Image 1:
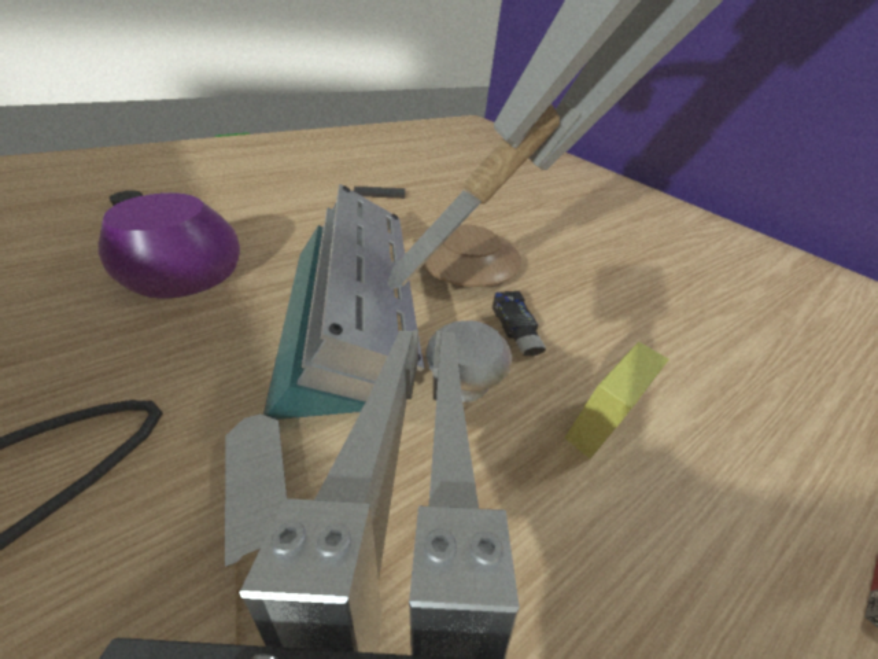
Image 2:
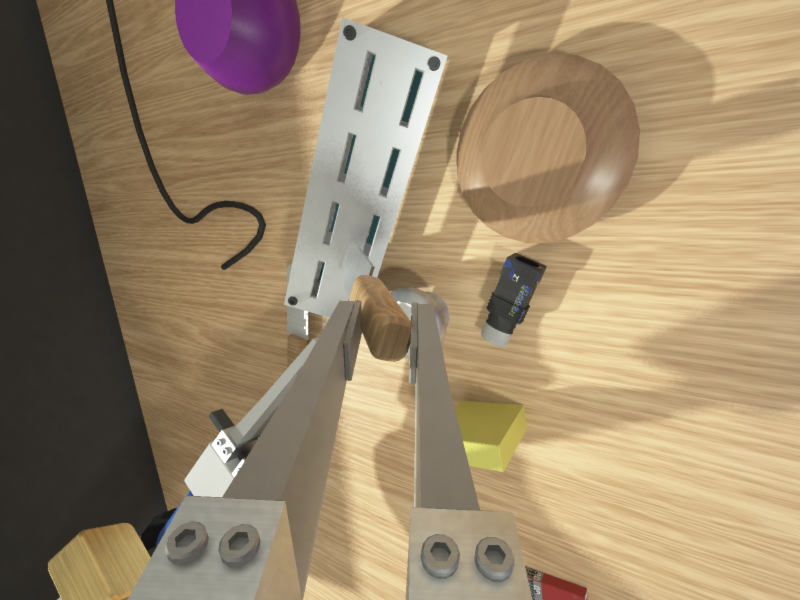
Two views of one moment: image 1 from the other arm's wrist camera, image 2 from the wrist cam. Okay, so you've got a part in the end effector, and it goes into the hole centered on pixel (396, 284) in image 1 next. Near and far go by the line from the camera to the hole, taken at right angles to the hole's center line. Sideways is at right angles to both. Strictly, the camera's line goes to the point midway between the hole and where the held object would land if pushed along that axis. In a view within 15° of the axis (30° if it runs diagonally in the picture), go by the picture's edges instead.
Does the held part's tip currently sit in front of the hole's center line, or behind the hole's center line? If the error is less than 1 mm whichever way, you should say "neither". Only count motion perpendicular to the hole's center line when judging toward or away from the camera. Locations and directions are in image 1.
In front

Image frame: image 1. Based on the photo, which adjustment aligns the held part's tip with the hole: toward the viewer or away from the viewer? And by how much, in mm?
Away, 19 mm

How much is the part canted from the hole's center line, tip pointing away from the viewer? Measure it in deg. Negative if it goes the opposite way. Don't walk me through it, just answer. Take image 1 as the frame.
-17

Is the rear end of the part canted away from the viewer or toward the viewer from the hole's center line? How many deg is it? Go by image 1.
Away, 17°

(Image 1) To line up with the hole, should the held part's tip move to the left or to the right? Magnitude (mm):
Right, 3 mm

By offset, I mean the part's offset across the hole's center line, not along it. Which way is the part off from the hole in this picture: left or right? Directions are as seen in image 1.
left

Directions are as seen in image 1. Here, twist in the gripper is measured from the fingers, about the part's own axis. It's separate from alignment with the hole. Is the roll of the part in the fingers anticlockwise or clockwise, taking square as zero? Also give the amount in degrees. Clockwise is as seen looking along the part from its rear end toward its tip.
Clockwise, 16°

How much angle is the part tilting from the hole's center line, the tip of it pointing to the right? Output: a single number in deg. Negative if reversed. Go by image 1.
-7

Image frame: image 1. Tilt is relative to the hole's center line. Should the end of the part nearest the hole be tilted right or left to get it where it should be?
right

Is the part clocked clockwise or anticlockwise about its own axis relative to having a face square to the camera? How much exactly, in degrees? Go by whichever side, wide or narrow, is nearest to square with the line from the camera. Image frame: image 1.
Anticlockwise, 24°
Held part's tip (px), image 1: (389, 285)
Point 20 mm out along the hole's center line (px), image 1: (412, 262)
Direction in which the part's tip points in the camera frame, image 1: [-0.69, 0.69, 0.20]
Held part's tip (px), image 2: (346, 258)
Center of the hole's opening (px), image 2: (371, 236)
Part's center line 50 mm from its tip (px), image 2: (359, 279)
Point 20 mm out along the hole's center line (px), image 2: (367, 247)
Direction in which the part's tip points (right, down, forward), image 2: [-0.25, -0.32, 0.91]
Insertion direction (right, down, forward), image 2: [0.04, -0.47, 0.88]
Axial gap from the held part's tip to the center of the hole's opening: 7 mm
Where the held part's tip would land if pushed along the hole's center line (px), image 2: (348, 254)
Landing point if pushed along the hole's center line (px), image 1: (383, 293)
